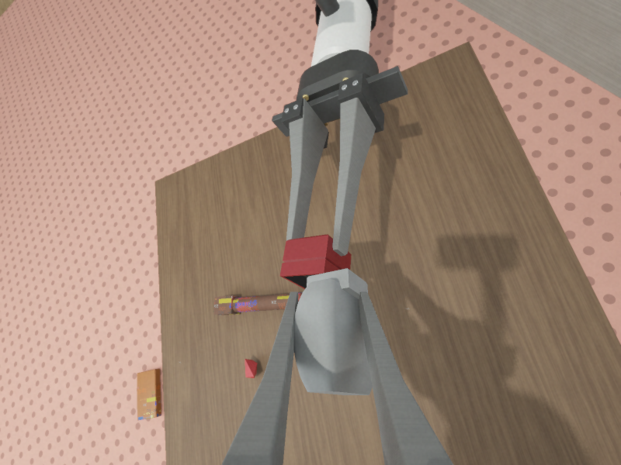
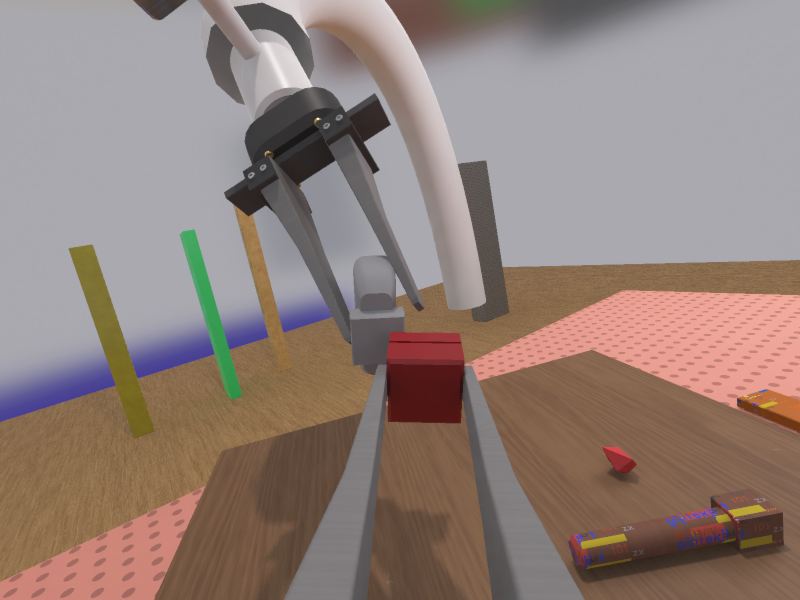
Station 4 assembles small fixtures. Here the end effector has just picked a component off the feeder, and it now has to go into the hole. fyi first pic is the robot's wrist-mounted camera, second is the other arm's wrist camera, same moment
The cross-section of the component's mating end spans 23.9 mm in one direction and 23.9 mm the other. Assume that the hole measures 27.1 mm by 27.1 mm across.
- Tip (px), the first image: [337, 279]
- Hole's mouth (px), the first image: [314, 282]
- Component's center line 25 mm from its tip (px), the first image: [338, 326]
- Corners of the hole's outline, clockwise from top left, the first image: [283, 276], [322, 274], [345, 288], [307, 289]
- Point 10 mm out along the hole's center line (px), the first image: [312, 299]
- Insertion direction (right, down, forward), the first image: [0.13, -0.90, 0.41]
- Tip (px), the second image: [378, 341]
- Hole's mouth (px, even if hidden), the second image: [424, 362]
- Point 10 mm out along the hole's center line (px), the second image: [424, 351]
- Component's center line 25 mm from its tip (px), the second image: [376, 318]
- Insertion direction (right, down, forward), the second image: [-0.04, 0.38, -0.92]
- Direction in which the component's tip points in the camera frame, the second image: [0.10, 0.38, -0.92]
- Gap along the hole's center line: 1.7 mm
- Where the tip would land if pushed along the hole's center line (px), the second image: [377, 343]
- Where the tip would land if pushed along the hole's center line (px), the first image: [337, 276]
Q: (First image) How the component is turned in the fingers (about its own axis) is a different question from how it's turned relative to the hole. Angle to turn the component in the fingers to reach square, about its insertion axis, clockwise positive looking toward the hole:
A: +30°
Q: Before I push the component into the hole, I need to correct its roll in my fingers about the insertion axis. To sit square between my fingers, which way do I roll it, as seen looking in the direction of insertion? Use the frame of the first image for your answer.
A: Clockwise
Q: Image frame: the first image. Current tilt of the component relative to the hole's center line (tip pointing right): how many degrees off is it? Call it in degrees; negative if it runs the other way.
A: -7
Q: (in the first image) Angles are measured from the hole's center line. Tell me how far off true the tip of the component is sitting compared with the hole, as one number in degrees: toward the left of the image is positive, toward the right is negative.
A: 7°
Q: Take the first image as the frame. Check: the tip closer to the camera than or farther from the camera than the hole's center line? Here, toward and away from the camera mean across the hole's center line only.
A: Closer
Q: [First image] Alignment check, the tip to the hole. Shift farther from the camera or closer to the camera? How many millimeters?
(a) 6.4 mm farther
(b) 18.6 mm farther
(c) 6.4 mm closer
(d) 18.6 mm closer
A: b
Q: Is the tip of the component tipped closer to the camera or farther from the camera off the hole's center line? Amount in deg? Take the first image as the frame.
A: 4° farther
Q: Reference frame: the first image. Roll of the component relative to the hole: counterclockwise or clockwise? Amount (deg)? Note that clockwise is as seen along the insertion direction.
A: 0°
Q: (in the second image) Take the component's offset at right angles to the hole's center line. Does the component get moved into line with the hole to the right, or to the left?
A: right
